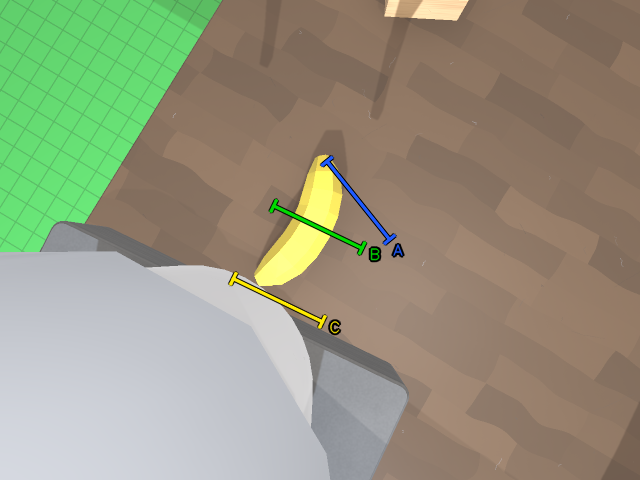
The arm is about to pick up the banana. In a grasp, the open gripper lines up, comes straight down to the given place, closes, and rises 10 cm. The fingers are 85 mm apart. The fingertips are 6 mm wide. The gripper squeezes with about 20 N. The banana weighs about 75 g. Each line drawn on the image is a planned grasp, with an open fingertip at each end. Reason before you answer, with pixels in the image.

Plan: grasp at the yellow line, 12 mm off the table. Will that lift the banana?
Open fingertips: [233, 278] and [322, 321]
Way in: clear.
Between the pads: nothing. They close 4 mm to the side of it.
Answer: No.
